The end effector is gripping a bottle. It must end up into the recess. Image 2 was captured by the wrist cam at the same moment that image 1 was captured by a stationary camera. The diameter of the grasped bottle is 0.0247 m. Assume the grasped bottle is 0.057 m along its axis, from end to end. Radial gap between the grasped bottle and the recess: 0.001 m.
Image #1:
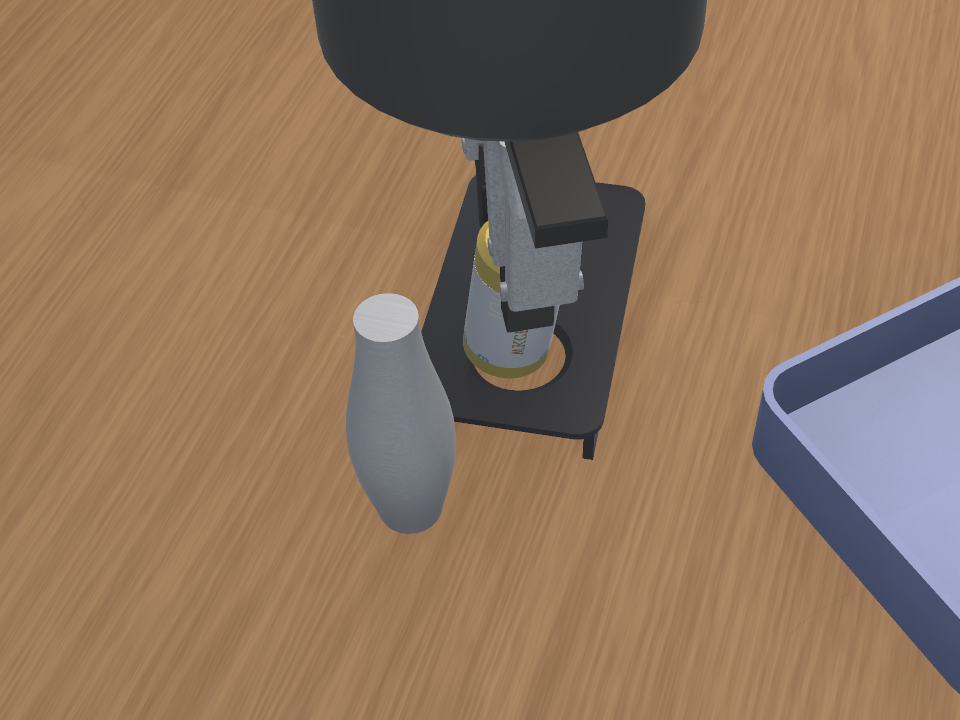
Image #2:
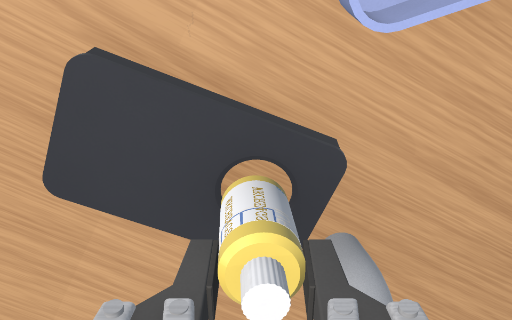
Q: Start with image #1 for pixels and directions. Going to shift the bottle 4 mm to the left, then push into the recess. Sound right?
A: Not yet. That move goes the wrong way. Tilt the bottle's tail end 8 deg to the left and 2 deg away from the viewer, pivoting on its leading end. Move the bottle 4 mm to the right. Then guide it straight in.
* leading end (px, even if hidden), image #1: (505, 348)
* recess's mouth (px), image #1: (518, 351)
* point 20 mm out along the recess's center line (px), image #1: (518, 304)
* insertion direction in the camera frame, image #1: [0.03, 0.64, 0.76]
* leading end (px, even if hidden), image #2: (254, 204)
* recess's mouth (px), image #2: (256, 193)
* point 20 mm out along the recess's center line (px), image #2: (255, 225)
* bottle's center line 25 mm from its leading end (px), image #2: (258, 238)
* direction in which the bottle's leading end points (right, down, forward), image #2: [-0.06, -0.34, 0.94]
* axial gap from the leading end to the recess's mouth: 2 mm
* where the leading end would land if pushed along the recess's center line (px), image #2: (254, 202)
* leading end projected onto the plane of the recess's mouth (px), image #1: (505, 351)
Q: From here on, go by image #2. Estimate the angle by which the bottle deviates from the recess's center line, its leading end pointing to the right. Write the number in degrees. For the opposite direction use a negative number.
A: -4
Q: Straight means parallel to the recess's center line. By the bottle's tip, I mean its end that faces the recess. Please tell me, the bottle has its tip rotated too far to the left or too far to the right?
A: Too far to the left.
